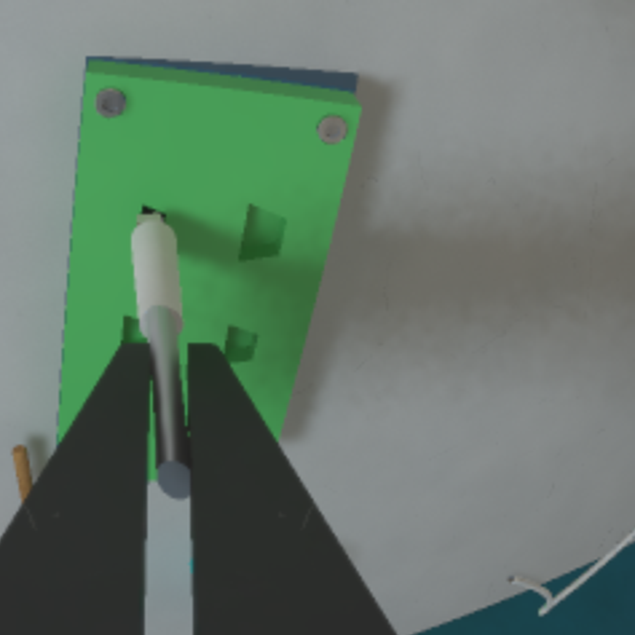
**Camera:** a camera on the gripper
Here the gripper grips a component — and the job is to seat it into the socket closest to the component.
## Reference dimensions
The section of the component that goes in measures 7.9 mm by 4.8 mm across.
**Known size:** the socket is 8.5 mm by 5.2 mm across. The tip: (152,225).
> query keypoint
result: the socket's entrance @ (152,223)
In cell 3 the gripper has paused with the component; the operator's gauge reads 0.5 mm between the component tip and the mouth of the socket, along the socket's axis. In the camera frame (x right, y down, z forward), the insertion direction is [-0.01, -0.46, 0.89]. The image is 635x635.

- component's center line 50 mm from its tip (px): (167,392)
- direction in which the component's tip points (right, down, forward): [-0.07, -0.56, 0.83]
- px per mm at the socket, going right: 4.7
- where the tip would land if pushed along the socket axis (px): (152,224)
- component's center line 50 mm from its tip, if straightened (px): (151,367)

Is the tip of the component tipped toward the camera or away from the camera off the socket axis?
toward

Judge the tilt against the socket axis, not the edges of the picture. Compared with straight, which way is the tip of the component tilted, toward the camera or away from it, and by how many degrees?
Toward the camera, 6°

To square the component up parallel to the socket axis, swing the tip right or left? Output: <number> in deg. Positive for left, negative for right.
-3

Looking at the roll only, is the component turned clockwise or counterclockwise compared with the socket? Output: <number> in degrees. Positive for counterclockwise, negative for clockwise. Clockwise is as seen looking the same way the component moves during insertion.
23

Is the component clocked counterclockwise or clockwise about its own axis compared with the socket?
counterclockwise
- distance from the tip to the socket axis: 0.1 mm
